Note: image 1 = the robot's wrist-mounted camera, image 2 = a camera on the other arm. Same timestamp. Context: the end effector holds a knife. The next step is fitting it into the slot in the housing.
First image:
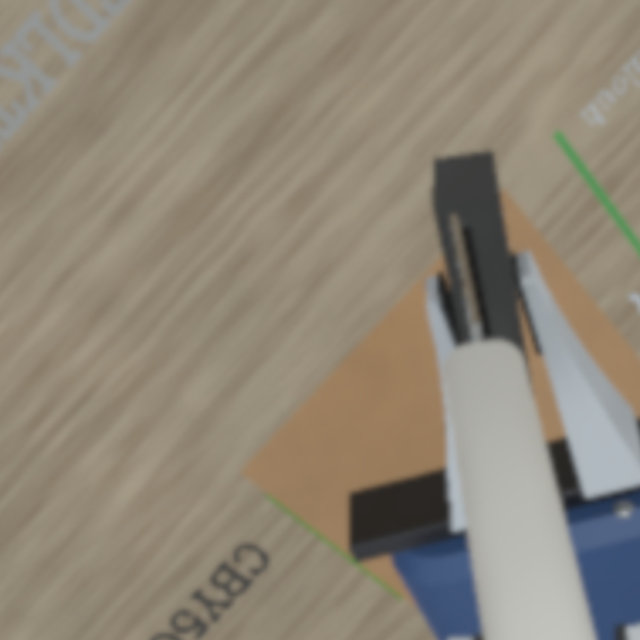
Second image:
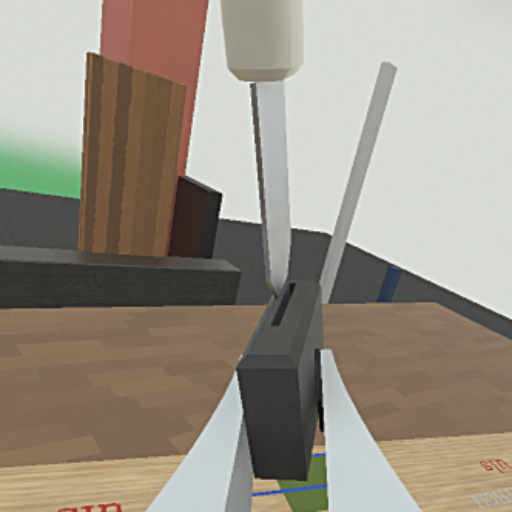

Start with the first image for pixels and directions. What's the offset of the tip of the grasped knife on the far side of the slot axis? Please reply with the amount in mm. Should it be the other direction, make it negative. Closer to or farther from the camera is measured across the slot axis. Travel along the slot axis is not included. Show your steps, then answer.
The first image: leading end at (462, 266), slot at (479, 298)
The second image: leading end at (281, 287), slot at (284, 302)
Let g be the gap along the axis, d the offset away from the first image's camera, and s the offset to the right in the first image
s ≈ -2.8 mm
In the first image it looks -5.7 mm out along the axis: 0.37 g + 0.93 d + 0.02 s = -5.7
In the second image it looks 3.9 mm out along the axis: 0.92 g - 0.36 d - 0.12 s = 3.9
Solving: g = 1.3 mm, d = -6.6 mm
Final answer: -6.6

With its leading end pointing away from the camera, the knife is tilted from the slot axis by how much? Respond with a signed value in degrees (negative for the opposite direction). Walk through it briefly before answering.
If it were straight, the knife would be seen about 20° from end-on
It's seen about 25° from end-on
Its rear end leans 25 - 20 = 5° away from the camera, so its leading end points towards the camera
Final answer: -5

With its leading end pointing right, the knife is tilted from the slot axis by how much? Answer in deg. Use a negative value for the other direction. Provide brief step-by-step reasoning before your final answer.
Leading end at (462, 266)
50 mm back along its center line: (492, 415)
If it were straight, that would be at (468, 389)
The difference has a component of 21.6 px right
At about 6.67 px/mm, that's 21.6 / 6.67 = 3.2 mm
Its rear end leans asin(3.2 / 50) = 4° that way, so its leading end points left
Final answer: -4
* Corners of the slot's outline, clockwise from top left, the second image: (289, 283), (296, 283), (279, 325), (270, 325)
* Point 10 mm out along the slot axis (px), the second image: (281, 262)
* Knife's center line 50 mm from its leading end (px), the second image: (267, 51)
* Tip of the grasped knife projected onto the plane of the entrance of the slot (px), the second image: (281, 291)
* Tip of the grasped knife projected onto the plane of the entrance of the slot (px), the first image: (461, 263)

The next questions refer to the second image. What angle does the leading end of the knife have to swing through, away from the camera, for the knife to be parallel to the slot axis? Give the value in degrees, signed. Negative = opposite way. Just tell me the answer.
-6

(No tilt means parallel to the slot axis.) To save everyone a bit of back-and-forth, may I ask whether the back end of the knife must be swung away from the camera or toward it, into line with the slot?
Away
